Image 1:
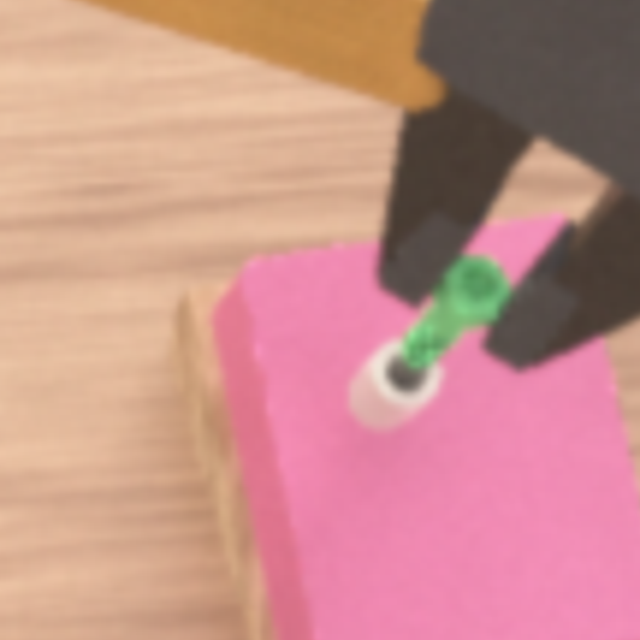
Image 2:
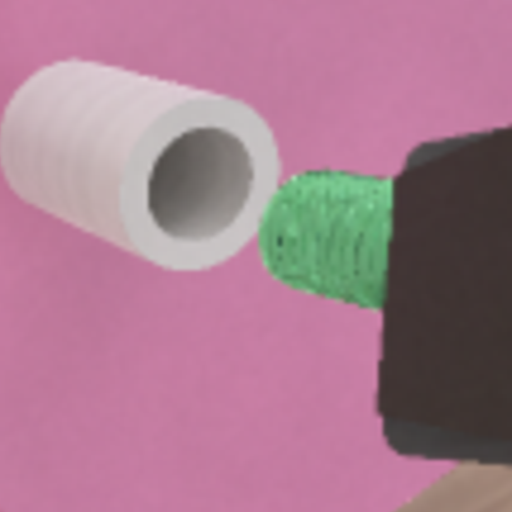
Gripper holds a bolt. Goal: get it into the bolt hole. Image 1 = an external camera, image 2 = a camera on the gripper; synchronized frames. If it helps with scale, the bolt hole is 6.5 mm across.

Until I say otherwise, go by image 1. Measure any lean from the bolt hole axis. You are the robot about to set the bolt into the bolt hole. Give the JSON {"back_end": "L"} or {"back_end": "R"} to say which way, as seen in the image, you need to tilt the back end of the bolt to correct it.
{"back_end": "L"}
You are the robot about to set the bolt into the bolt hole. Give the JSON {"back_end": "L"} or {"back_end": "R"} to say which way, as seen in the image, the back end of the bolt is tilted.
{"back_end": "R"}
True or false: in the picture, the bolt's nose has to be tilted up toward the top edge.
True
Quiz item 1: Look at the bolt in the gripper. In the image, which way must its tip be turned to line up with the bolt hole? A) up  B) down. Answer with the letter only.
A
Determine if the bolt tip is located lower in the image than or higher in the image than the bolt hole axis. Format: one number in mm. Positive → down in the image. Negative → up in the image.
-0.5
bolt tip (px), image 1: [420, 349]
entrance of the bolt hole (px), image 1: [407, 372]
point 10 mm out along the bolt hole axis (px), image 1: [423, 355]
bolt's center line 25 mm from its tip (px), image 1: [472, 291]
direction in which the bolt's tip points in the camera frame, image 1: [-0.17, 0.34, 0.92]
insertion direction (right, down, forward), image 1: [-0.12, 0.27, 0.96]
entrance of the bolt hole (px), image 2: [200, 185]
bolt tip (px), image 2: [308, 229]
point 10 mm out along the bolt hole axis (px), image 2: [305, 223]
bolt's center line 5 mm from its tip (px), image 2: [375, 242]
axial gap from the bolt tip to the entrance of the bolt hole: 11.7 mm
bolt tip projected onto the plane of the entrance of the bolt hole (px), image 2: [184, 183]
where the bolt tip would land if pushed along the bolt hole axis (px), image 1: [401, 368]
